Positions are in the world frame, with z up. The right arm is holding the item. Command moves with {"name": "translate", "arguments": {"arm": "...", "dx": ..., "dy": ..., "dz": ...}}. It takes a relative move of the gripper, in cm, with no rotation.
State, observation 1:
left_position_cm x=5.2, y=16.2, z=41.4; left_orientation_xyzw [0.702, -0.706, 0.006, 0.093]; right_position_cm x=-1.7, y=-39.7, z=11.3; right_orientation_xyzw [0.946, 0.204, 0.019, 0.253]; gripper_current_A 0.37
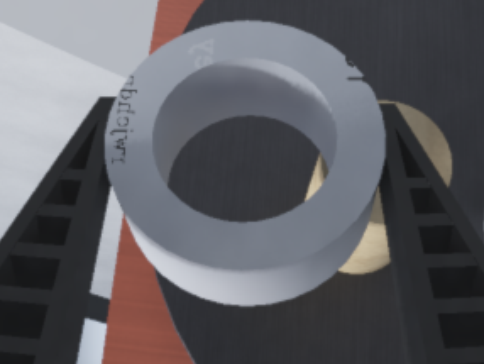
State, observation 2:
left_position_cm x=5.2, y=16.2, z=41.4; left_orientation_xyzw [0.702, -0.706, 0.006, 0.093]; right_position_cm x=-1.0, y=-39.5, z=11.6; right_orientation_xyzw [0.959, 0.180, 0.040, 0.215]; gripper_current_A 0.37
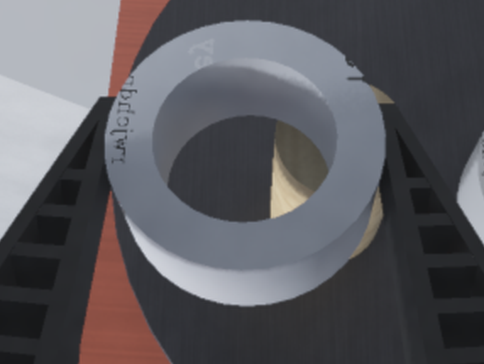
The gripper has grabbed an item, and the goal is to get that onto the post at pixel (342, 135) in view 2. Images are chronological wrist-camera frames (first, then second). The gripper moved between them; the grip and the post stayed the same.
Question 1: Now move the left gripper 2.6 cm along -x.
{"name": "translate", "arguments": {"arm": "left", "dx": -2.6, "dy": 0.0, "dz": 0.0}}
